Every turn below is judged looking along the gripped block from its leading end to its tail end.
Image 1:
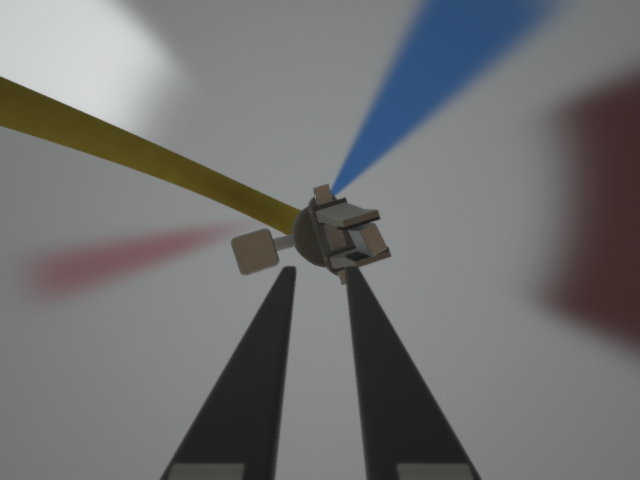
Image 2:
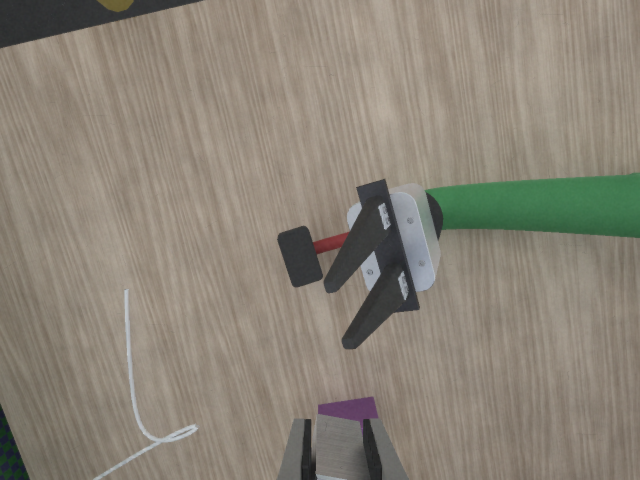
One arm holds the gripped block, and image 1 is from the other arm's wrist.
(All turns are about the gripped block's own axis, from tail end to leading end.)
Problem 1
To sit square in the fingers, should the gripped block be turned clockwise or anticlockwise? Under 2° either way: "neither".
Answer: Clockwise
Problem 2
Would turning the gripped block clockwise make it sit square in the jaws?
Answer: Yes
